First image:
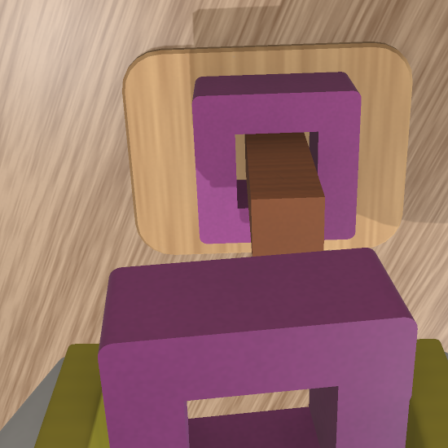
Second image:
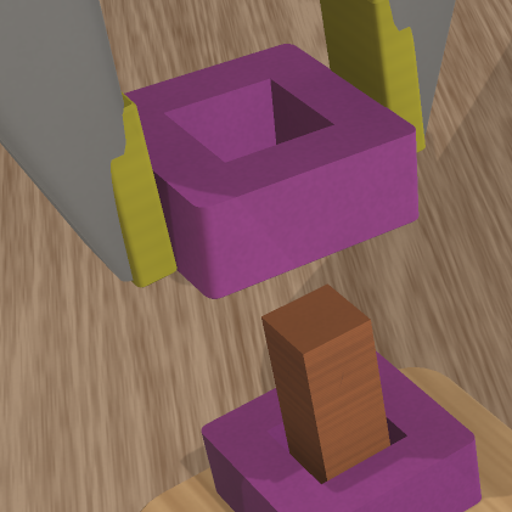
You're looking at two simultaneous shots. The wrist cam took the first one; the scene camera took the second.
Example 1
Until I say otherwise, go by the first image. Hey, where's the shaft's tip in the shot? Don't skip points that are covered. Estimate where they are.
[288, 230]
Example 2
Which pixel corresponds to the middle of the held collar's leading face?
[247, 364]
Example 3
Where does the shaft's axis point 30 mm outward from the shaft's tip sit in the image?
[309, 346]
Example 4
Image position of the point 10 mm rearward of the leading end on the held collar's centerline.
[257, 421]
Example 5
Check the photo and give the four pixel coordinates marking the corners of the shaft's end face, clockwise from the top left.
[251, 199], [325, 197], [323, 260], [252, 262]
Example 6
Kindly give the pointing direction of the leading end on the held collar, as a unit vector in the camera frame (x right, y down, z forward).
[-0.10, -0.36, 0.93]
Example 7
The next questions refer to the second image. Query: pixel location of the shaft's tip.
[315, 318]
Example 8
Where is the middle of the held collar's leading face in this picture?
[257, 207]
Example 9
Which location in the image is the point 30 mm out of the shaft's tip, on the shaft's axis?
[286, 160]
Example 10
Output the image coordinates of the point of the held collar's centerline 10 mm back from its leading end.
[251, 146]
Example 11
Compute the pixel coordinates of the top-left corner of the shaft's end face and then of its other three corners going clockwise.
[261, 316], [327, 283], [370, 319], [303, 354]
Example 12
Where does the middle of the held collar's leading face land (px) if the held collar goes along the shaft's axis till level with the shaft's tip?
[286, 353]
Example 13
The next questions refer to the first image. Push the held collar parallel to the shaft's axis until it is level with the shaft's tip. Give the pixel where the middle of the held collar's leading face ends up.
[242, 254]
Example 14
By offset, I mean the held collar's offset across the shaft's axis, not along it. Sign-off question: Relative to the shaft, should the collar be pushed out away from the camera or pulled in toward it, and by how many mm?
In toward the camera, 3.8 mm
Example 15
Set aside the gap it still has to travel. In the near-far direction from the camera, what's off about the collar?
It's too far from the camera.
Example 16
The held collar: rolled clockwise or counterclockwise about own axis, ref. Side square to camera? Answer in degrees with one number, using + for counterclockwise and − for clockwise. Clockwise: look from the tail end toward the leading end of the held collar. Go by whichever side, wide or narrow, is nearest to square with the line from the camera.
-7
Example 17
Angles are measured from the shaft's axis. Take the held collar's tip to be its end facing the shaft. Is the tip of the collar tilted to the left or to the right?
The tip is tilted to the left.
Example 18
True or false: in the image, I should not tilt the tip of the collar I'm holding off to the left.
True
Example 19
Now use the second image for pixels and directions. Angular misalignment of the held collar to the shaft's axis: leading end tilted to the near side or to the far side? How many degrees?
Near side, 2°
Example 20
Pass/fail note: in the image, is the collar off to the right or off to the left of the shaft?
Off to the left
